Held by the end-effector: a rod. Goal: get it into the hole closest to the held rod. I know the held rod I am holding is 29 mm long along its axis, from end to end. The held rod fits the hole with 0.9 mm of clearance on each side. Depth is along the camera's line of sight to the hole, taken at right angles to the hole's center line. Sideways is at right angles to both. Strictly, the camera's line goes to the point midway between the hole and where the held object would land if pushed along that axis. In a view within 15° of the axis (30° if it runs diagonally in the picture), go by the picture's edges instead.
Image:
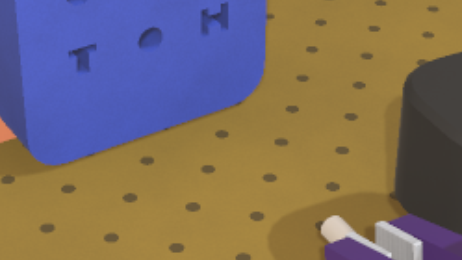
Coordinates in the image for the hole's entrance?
[150, 39]
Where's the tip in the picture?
[331, 226]
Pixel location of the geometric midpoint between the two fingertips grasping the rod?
[364, 249]
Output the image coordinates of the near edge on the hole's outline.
[142, 32]
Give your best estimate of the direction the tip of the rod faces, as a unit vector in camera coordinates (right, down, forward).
[-0.50, -0.50, 0.71]
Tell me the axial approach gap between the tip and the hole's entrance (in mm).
87.2
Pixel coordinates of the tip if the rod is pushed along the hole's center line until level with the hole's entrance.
[146, 58]
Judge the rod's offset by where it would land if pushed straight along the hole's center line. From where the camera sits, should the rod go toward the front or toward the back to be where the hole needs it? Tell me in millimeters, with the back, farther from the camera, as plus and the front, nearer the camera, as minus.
-3.6 mm
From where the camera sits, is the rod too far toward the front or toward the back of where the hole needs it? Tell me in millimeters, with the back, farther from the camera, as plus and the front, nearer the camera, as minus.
+3.6 mm
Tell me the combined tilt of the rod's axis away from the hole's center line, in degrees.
2
